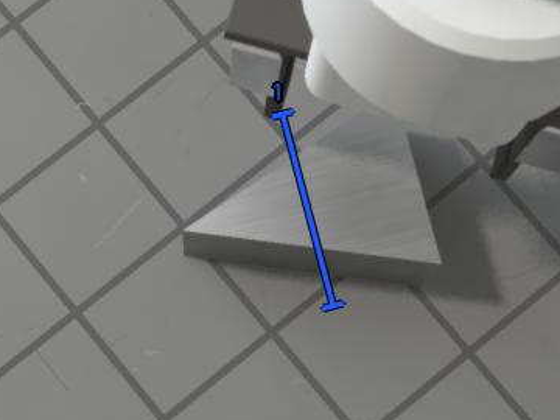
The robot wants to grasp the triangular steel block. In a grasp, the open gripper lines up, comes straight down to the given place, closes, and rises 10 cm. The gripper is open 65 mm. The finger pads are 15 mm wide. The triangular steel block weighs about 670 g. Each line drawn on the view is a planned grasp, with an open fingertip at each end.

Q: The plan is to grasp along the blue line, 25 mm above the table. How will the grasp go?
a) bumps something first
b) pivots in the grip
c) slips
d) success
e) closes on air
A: d
